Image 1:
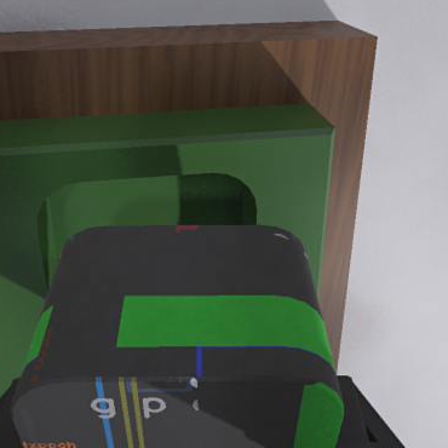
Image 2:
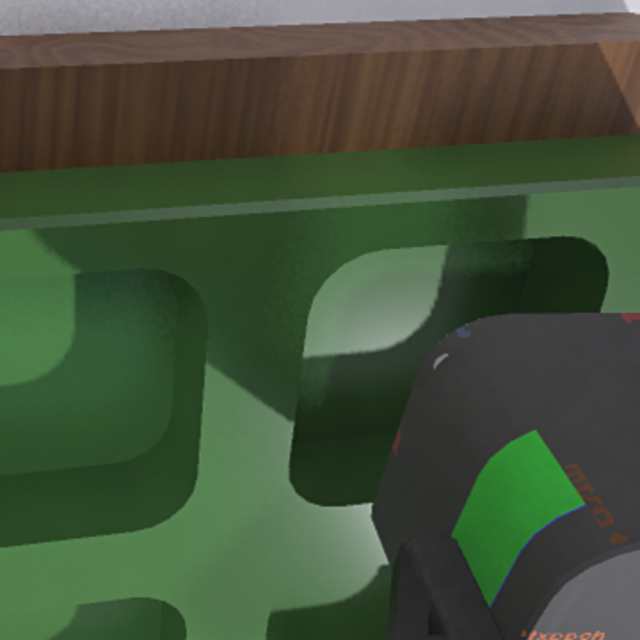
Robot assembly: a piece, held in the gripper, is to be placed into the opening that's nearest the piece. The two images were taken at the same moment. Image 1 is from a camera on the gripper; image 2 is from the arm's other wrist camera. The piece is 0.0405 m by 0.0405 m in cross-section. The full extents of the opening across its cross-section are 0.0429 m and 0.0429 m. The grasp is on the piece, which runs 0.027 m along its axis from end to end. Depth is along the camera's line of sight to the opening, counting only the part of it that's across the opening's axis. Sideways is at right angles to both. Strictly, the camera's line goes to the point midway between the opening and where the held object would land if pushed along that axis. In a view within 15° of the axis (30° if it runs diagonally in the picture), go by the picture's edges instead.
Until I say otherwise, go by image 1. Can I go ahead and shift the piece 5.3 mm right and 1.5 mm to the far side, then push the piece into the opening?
No. That move goes the wrong way. Tilt the piece's rear end 7.9° right and 9.0° to the near side, pivoting on its leading end. Shift the piece 5.3 mm left and 1.5 mm to the far side. Then guide it straight in.
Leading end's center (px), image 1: (185, 310)
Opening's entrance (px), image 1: (153, 271)
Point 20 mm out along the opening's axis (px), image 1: (158, 341)
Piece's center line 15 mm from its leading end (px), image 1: (183, 388)
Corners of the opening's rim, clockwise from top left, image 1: (29, 185), (258, 169), (252, 340), (59, 362)
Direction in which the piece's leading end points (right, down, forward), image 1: [-0.01, -0.54, 0.84]
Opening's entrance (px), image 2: (444, 380)
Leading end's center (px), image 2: (558, 438)
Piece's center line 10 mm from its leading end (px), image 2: (608, 510)
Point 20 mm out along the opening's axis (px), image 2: (545, 484)
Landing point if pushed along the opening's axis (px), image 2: (481, 367)
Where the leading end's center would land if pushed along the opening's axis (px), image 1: (178, 262)
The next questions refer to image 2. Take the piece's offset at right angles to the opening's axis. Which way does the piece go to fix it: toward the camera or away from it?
Toward the camera, 2.5 mm.
